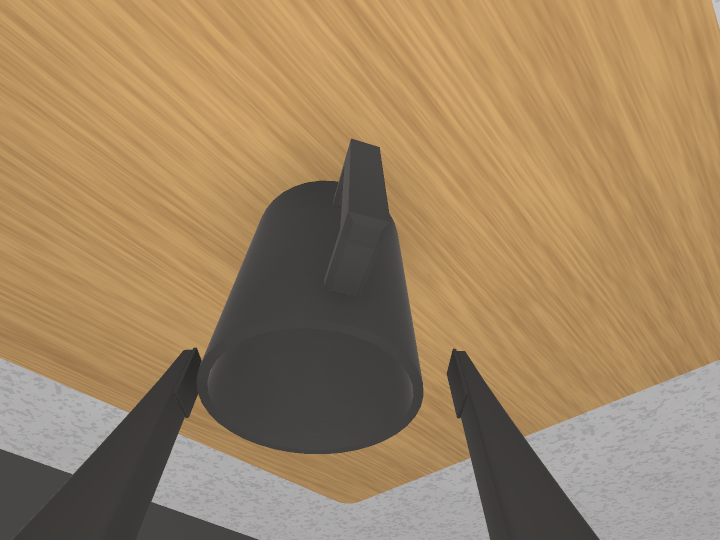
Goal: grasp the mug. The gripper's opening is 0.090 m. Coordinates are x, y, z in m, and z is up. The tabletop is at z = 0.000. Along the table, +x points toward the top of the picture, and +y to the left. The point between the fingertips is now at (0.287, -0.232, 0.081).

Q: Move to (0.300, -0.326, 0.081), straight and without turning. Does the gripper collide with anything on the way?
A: Yes
